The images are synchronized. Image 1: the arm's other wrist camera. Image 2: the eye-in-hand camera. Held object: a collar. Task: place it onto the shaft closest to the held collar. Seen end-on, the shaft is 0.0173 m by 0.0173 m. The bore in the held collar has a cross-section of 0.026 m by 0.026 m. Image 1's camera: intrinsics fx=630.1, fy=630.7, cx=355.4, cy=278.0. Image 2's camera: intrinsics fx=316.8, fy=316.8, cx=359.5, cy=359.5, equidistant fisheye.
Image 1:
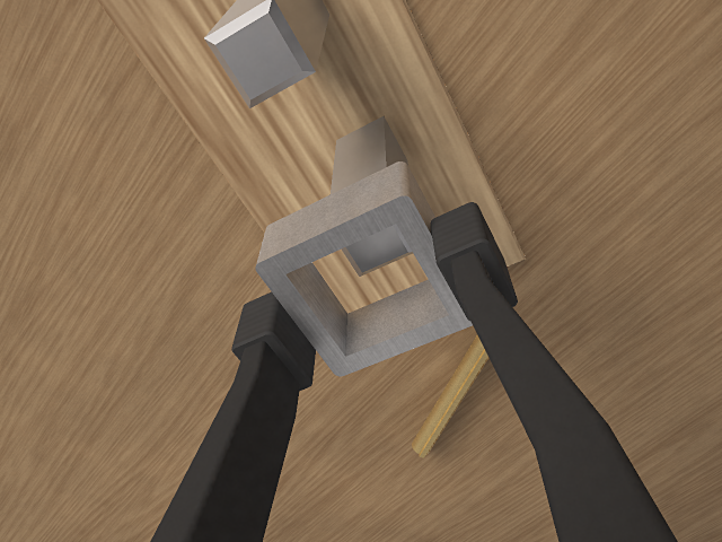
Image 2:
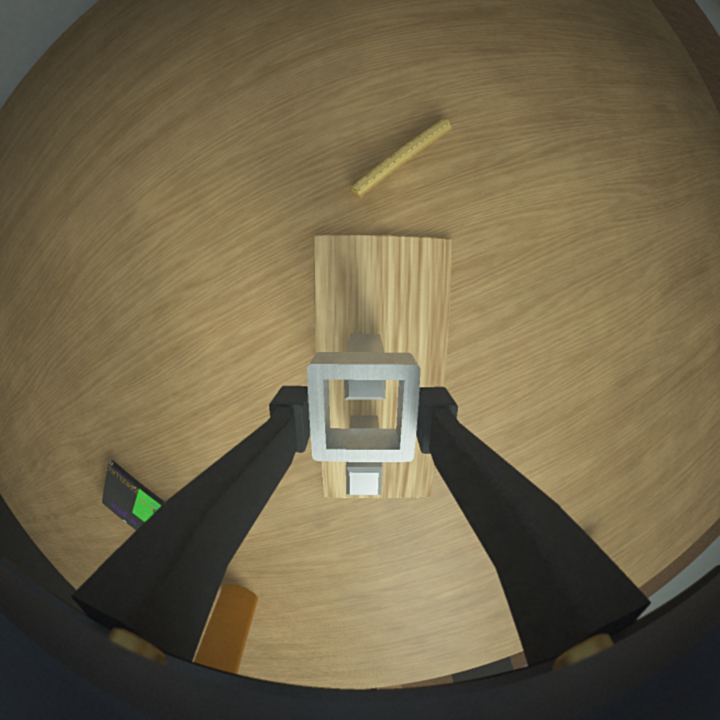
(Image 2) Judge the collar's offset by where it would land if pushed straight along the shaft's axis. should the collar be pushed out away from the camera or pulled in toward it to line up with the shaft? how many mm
pulled in toward the camera, 3.1 mm
